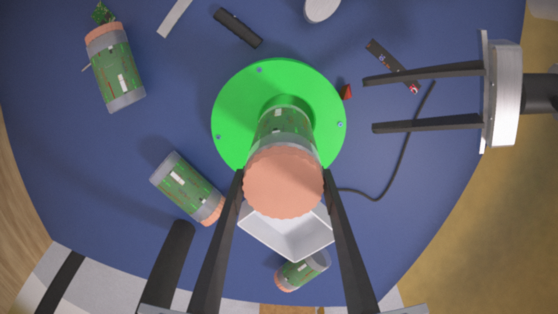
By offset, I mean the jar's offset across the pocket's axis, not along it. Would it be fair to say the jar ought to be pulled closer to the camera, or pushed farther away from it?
pulled
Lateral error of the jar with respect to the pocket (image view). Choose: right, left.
Left
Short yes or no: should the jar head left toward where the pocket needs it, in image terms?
No
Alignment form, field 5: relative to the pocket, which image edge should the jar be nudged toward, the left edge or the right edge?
Right edge
